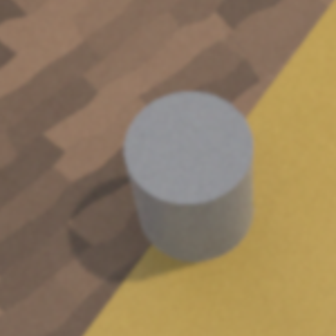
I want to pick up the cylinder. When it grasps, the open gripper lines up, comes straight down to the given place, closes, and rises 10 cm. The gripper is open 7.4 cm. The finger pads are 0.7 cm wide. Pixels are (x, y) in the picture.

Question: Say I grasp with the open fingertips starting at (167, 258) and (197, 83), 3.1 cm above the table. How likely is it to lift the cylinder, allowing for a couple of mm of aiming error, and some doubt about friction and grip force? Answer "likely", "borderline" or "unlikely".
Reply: likely
